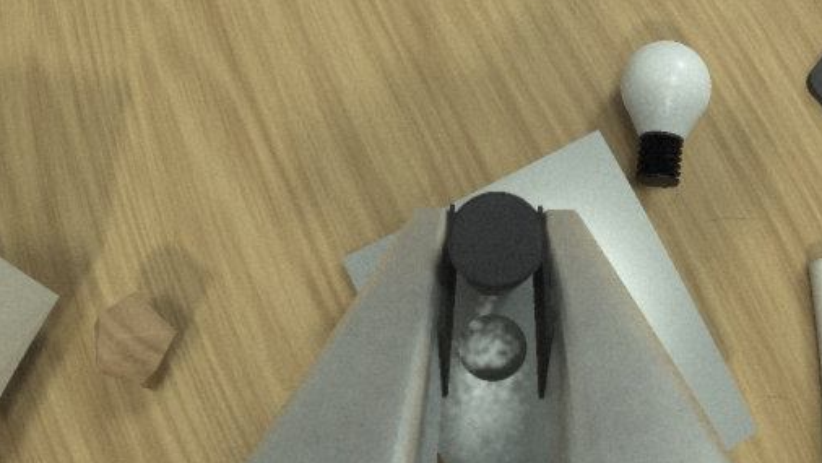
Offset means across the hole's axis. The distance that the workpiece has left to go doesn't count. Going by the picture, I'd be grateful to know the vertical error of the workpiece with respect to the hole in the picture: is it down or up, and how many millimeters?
Up, 19 mm

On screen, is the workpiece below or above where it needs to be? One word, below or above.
above

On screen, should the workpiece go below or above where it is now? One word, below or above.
below
